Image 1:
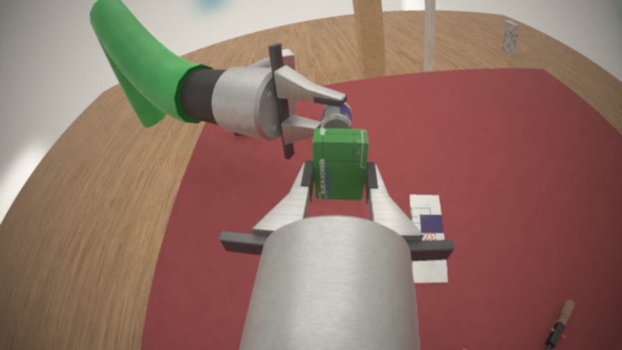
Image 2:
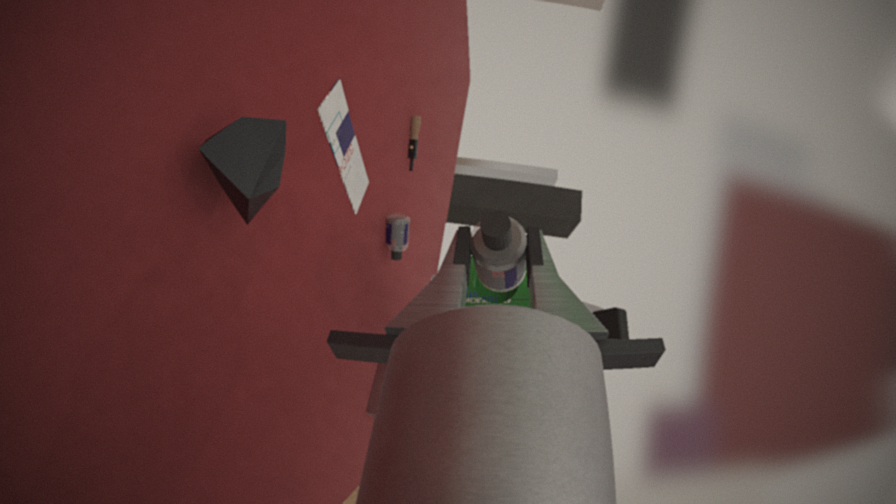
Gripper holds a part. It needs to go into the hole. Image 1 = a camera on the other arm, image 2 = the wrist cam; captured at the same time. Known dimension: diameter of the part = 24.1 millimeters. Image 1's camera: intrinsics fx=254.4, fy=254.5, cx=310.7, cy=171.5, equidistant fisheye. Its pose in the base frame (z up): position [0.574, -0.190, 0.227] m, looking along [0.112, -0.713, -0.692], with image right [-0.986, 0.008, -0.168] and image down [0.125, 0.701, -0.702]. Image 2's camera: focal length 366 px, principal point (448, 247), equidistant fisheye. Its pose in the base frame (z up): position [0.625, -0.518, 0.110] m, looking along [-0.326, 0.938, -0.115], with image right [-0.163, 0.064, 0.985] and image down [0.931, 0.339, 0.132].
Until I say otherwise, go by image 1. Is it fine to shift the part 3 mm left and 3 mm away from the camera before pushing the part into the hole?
No. That move goes the wrong way. Swing the part's rear end 3 deg towards the camera, pivoting on its leading end. Shift the part 3 mm right and 3 mm away from the camera. Then push it straight in.

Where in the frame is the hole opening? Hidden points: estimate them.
(340, 154)

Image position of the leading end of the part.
(336, 131)

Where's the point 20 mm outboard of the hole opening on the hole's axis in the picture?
(340, 137)

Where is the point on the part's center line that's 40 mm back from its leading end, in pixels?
(337, 109)

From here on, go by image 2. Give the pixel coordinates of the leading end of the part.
(501, 270)

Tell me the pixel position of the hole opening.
(496, 282)

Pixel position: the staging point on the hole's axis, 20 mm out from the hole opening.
(496, 268)

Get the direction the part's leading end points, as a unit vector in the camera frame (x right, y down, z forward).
[0.18, 0.44, 0.88]

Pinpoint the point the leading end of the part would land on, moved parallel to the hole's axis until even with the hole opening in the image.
(500, 287)

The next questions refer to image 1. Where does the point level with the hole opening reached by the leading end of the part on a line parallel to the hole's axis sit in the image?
(335, 151)
